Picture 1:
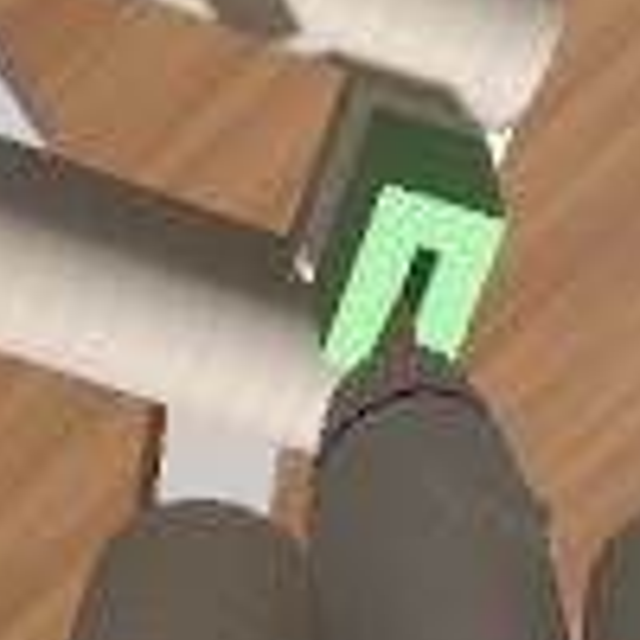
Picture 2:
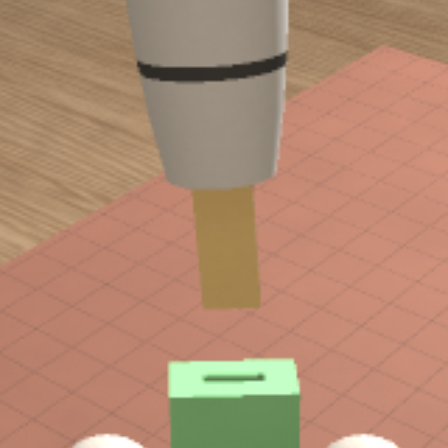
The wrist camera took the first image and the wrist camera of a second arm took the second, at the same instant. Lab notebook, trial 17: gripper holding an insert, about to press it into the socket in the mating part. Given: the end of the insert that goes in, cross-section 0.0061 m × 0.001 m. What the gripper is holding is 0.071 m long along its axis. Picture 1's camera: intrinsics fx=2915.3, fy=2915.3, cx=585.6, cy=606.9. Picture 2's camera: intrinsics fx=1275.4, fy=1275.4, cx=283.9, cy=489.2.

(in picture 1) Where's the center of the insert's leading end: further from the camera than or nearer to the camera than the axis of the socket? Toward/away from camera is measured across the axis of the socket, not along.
nearer
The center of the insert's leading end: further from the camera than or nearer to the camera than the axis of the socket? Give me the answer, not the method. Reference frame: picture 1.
nearer
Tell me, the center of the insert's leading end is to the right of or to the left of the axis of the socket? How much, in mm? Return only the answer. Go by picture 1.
2.4 mm left
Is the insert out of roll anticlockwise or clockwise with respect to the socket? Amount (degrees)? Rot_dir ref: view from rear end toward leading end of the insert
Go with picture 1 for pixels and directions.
5° clockwise
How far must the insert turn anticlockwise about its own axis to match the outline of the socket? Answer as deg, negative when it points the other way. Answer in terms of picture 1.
5
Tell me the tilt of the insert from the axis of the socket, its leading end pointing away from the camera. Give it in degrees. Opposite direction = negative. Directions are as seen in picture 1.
3
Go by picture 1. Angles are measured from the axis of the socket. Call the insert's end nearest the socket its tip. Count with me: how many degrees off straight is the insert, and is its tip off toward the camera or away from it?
3 degrees, away from the camera.
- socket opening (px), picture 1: (413, 291)
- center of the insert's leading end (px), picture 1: (384, 338)
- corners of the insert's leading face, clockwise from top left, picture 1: (395, 296), (409, 302), (373, 379), (359, 373)
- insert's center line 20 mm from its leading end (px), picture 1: (405, 461)
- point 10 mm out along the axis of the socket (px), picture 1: (422, 353)
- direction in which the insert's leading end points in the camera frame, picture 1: [-0.13, -0.46, 0.88]
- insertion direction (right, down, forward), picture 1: [-0.11, -0.51, 0.85]
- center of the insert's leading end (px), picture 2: (232, 306)
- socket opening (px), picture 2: (233, 377)
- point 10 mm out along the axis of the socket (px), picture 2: (231, 292)
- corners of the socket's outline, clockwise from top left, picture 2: (203, 375), (263, 373), (263, 380), (203, 381)
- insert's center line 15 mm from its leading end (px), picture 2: (220, 165)
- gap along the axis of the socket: 9.5 mm
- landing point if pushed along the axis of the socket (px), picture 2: (233, 388)
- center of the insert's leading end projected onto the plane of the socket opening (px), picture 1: (377, 279)
